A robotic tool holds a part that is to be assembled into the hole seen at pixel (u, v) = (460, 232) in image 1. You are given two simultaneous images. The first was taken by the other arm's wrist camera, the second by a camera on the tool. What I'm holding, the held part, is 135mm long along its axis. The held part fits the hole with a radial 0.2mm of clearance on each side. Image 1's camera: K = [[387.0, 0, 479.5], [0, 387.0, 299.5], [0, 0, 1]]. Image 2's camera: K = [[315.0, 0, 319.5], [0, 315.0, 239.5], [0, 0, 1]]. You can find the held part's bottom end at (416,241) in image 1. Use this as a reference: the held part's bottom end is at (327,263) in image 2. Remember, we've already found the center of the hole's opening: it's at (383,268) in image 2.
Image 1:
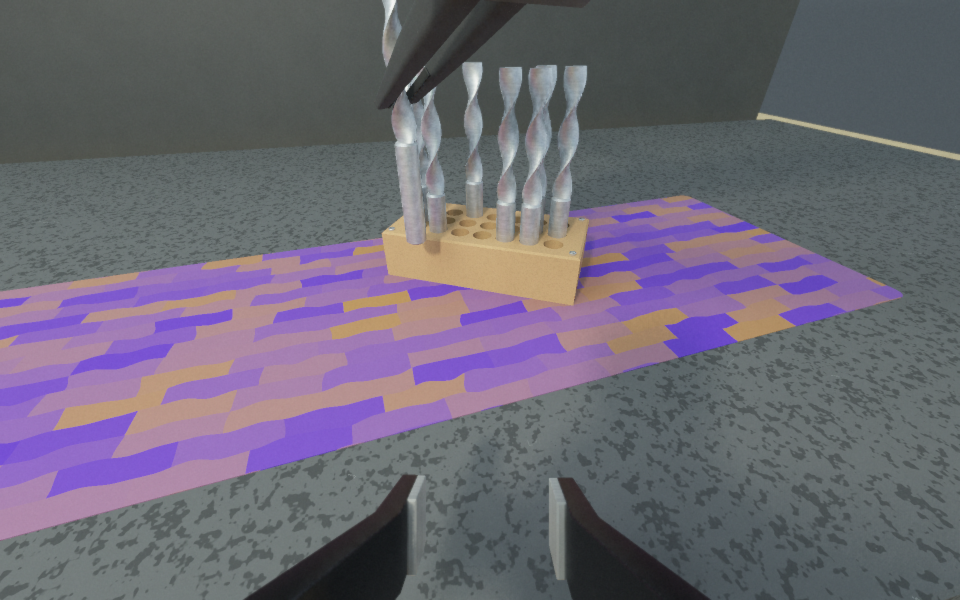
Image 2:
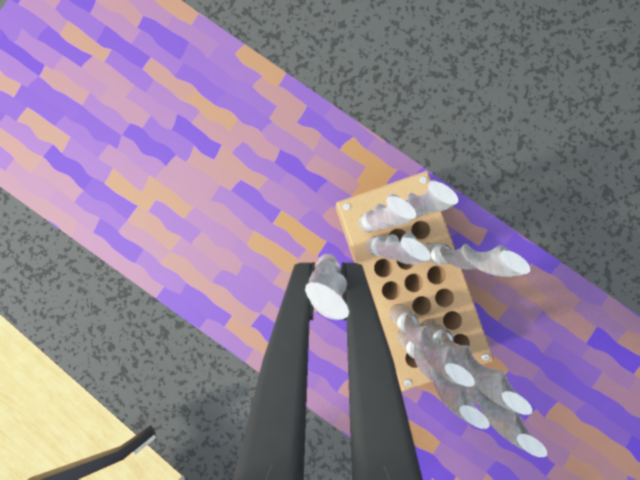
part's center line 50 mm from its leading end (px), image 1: (407,161)
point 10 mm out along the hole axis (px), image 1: (459,219)
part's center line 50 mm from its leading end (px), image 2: (327,269)
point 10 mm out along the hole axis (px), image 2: (385,269)
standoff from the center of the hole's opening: 7.1 mm
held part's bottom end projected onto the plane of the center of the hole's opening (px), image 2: (327,262)
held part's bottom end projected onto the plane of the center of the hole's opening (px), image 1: (417,251)
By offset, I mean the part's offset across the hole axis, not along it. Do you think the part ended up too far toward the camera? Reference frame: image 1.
Yes
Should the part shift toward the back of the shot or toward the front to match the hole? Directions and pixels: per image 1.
Toward the back
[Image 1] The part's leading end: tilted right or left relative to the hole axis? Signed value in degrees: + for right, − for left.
0
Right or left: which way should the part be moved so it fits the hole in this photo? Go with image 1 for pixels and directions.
right
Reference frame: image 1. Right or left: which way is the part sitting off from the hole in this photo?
left
